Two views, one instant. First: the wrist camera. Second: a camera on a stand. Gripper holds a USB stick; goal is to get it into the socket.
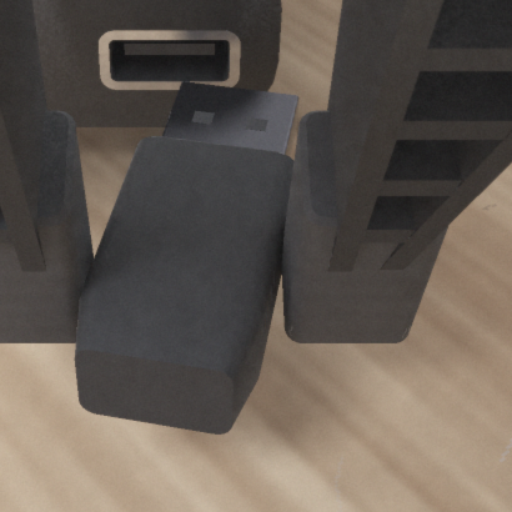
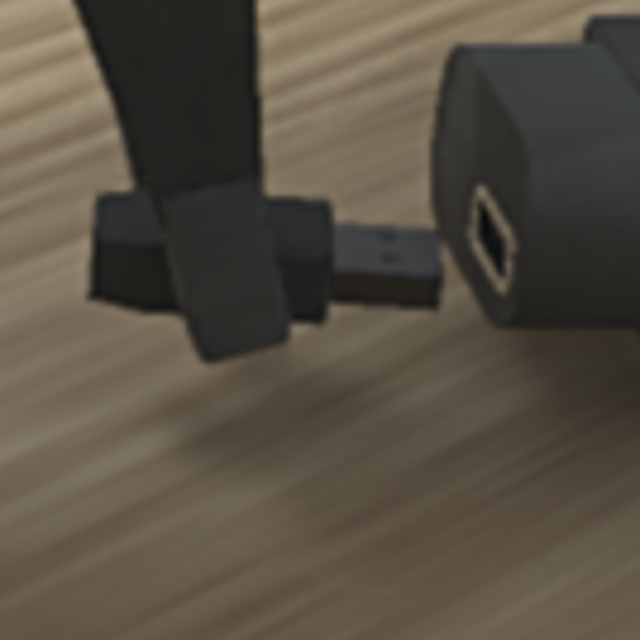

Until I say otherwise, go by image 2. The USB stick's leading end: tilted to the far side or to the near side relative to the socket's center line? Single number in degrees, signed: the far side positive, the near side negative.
-11.3
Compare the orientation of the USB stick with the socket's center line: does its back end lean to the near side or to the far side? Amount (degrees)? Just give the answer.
11.3° to the far side
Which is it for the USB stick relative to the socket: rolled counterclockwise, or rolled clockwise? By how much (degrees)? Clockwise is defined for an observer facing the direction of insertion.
0.0°
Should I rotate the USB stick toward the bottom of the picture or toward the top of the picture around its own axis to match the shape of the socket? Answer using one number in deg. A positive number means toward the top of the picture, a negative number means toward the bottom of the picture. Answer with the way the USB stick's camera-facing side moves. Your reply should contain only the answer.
0.0
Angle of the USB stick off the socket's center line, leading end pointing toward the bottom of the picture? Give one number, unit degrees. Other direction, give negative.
4.3
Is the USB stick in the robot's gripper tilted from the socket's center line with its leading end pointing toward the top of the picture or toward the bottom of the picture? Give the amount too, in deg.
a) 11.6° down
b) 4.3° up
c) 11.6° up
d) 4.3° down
d
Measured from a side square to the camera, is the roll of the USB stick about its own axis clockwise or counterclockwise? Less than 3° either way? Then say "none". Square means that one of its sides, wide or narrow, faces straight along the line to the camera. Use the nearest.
clockwise
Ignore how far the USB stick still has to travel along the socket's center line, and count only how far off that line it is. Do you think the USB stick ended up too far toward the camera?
Yes
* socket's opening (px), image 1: (169, 60)
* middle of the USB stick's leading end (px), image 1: (239, 104)
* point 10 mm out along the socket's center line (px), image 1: (168, 116)
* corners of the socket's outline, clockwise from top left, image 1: (108, 39), (230, 39), (229, 81), (110, 81)
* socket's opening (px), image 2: (492, 239)
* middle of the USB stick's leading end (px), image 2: (439, 269)
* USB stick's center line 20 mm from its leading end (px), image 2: (257, 257)
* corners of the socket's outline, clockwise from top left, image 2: (480, 193), (511, 243), (504, 286), (473, 235)
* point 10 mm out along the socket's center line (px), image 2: (405, 240)
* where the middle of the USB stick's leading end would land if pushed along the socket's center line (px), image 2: (509, 269)
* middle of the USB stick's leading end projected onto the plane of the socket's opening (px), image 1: (237, 61)
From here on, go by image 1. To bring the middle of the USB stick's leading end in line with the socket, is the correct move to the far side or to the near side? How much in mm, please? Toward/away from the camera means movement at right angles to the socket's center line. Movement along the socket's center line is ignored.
0.3 mm to the near side
